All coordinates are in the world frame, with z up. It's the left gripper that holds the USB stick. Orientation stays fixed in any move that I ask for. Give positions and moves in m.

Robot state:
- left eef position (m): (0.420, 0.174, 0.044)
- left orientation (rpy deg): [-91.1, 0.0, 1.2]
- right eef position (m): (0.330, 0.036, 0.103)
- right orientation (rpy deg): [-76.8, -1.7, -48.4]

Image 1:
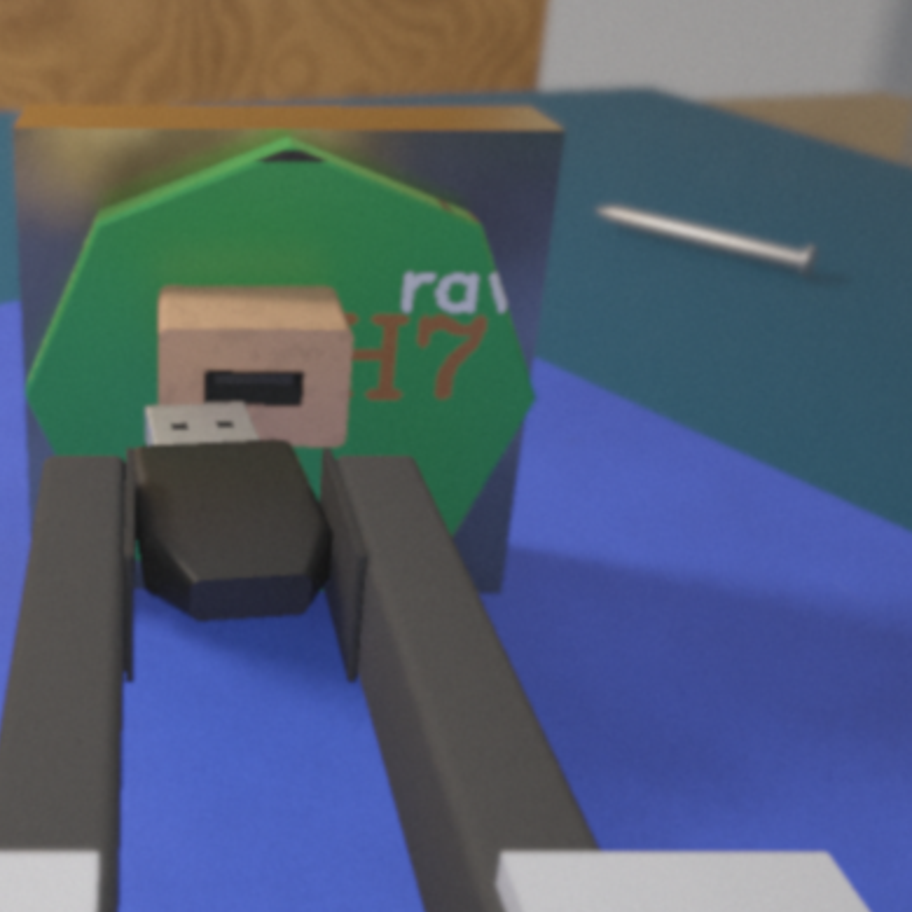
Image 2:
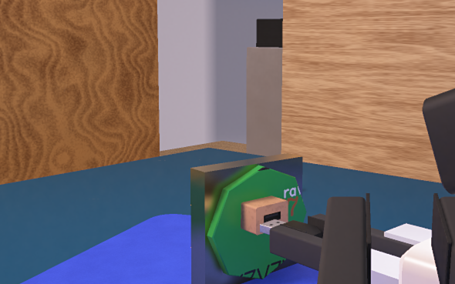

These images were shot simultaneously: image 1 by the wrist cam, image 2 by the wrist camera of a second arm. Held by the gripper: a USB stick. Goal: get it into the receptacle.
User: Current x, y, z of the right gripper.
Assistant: (0.330, 0.036, 0.103)
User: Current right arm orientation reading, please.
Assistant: [-76.8, -1.7, -48.4]
